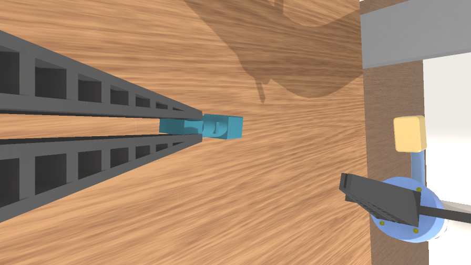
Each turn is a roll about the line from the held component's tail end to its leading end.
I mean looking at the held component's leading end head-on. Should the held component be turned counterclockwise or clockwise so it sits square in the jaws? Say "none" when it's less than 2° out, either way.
Clockwise
